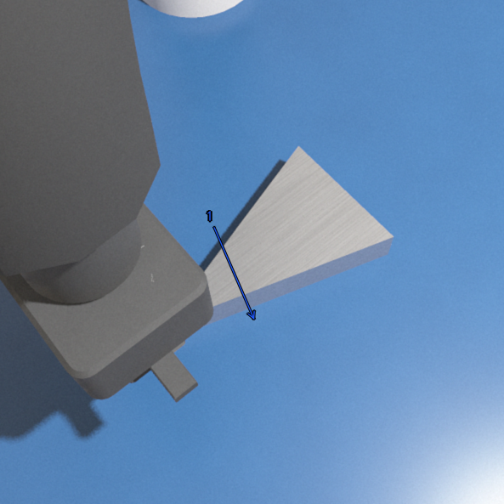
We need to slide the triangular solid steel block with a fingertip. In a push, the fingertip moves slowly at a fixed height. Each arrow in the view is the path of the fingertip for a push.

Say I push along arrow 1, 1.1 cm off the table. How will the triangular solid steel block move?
It slides, and turns counterclockwise by about 40° (seen from above).
